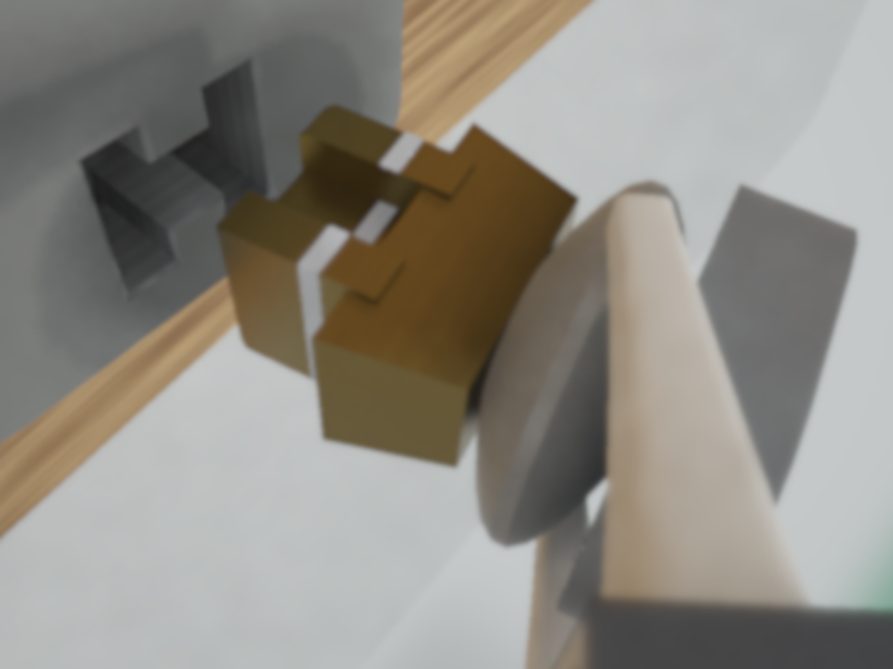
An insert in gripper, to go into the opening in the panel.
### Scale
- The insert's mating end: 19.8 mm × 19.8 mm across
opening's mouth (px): (191, 181)
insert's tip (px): (282, 225)
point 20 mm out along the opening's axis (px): (323, 281)
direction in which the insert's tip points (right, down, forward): [-0.90, -0.39, 0.19]
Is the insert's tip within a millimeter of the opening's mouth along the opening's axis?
no
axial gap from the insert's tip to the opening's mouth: 11.5 mm
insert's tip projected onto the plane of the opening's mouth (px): (208, 170)
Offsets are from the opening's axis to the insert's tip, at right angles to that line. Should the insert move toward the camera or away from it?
toward
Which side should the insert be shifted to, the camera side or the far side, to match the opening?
The camera side, 1.2 mm.
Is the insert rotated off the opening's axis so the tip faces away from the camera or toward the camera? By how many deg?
toward, 6°
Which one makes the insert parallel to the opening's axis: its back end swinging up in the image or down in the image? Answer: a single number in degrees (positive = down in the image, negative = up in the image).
12
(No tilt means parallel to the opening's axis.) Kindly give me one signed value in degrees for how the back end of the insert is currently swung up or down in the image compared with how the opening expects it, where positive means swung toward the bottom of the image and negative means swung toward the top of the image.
-12°
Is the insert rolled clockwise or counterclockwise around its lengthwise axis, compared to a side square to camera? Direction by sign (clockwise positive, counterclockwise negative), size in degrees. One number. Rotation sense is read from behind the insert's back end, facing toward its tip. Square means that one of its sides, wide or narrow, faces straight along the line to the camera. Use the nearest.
34
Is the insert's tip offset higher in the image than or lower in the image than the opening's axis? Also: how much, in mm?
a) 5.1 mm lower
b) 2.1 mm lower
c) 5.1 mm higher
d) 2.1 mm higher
d
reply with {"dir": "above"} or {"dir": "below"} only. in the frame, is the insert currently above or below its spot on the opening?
{"dir": "above"}
